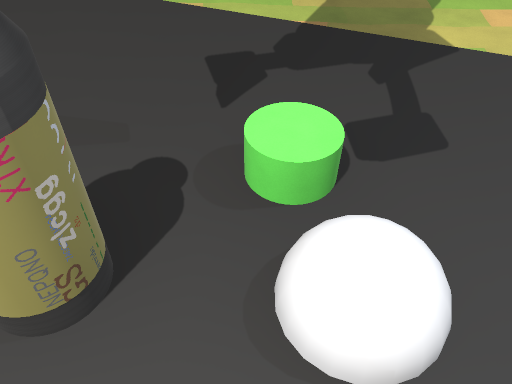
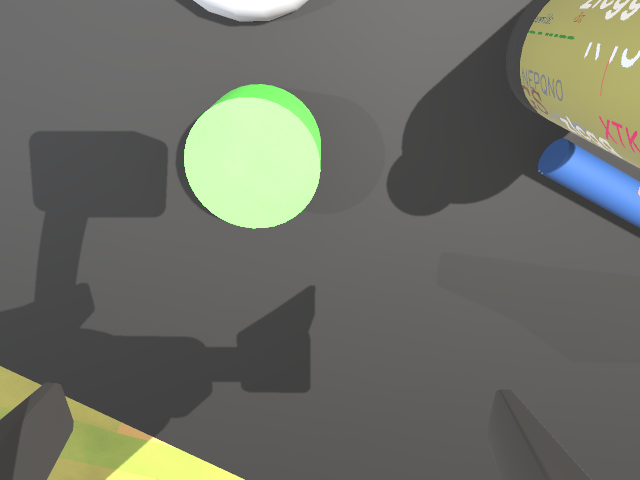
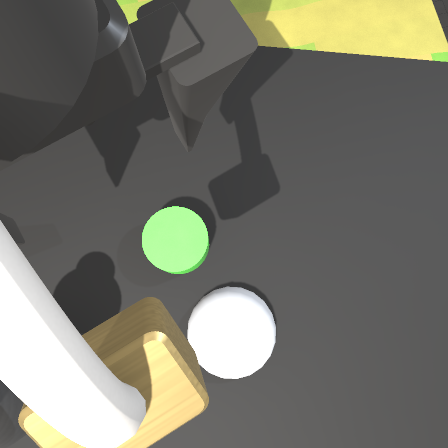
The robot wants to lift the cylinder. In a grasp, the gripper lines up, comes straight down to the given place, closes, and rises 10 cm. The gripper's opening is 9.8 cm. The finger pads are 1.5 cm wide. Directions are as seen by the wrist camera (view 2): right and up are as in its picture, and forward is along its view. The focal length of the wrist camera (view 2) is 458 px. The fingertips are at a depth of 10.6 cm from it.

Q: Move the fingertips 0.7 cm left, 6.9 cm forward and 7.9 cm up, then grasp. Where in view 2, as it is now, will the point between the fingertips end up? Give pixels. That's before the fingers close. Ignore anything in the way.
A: [275, 133]

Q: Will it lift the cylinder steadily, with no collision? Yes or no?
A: Yes

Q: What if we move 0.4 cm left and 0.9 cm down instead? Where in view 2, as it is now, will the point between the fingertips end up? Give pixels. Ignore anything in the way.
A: [263, 444]

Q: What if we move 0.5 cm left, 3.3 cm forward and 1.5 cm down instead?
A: [270, 417]
